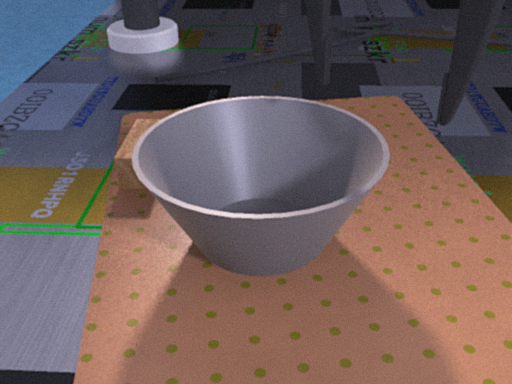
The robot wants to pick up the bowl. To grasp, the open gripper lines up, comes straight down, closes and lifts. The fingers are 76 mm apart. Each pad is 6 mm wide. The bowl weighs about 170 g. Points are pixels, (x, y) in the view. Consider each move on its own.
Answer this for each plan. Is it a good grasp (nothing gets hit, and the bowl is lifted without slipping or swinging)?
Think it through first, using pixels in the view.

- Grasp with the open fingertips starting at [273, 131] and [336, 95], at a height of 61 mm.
Way in: clear.
The fingers overlap it by 5 mm from their tips.
Width at the pads: 6 mm
Once gripped, the pads press on it about 15° from head-on.
Weight: about 170 g
Center of mass: [261, 197], 73 mm horizontally from the middle of where it's gripped
That's more twist than the pads can resist.
Answer: No

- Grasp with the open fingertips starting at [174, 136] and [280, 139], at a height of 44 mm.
Way in: clear.
The fingers overlap it by 22 mm from their tips.
Width at the pads: 36 mm
Once gripped, the pads press on it about 20° from head-on.
Weight: about 170 g
Center of mass: [261, 197], 68 mm horizontally from the middle of where it's gripped
That's more twist than the pads can resist.
Answer: No
